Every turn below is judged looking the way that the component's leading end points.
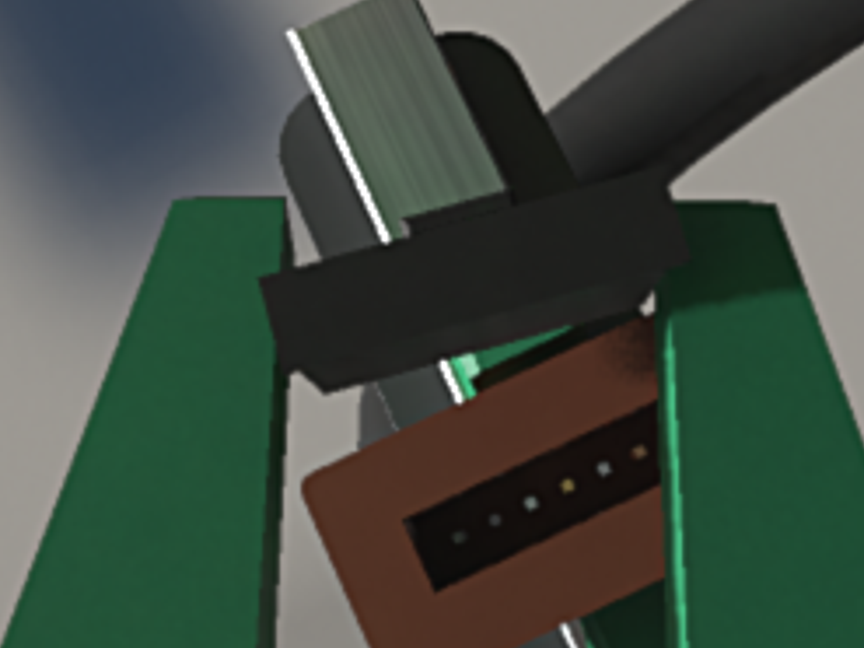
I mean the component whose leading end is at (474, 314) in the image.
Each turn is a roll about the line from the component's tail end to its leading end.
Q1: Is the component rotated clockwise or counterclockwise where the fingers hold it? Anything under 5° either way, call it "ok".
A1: counterclockwise
